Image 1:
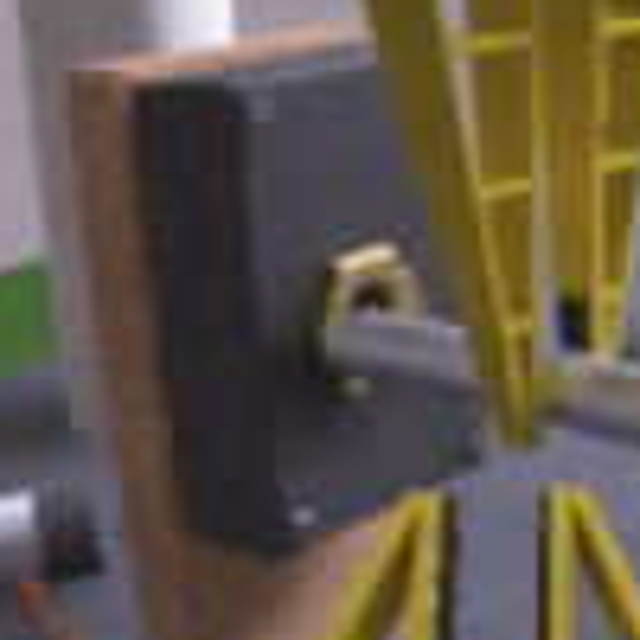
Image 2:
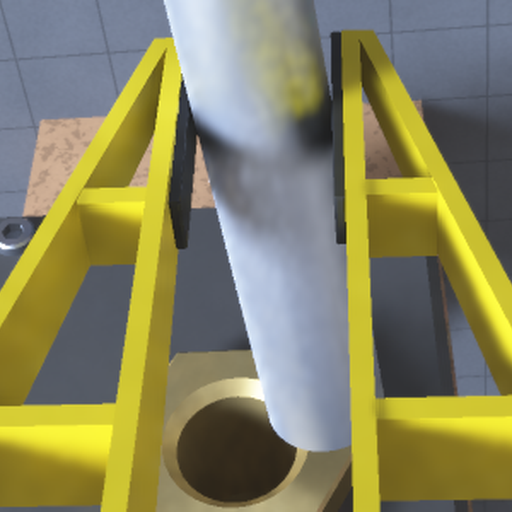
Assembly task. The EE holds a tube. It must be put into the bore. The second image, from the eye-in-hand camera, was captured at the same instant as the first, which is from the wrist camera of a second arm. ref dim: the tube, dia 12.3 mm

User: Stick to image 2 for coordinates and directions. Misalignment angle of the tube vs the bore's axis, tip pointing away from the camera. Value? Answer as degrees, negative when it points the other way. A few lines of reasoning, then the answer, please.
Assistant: If it were straight, the tube would be seen about 35° from end-on
It's seen about 40° from end-on
Its back end leans 40 - 35 = 5° away from the camera, so its tip points toward the camera
Answer: -5
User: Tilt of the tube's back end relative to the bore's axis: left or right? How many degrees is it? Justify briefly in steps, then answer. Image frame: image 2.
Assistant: Tip at (325, 402)
50 mm back along its center line: (243, 18)
If it were straight, that would be at (297, 40)
The difference has a component of 50.1 px left
At about 11.95 px/mm, that's 50.1 / 11.95 = 4.2 mm
Its back end leans asin(4.2 / 50) = 5° that way, so its tip points right
Answer: Left, 5°
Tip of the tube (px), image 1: (355, 343)
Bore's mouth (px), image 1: (374, 321)
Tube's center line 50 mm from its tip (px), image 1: (607, 400)
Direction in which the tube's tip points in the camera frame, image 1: [-0.83, -0.21, 0.52]
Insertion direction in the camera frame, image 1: [-0.77, -0.17, 0.61]
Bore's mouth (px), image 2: (235, 440)
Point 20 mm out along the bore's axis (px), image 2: (217, 322)
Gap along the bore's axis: 4.8 mm
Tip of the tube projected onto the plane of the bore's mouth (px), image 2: (327, 428)
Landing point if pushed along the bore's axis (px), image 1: (336, 340)
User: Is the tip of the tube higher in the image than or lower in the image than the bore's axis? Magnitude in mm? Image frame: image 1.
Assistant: Lower, 4.5 mm
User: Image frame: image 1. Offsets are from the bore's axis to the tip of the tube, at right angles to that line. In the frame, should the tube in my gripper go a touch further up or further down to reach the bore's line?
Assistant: up
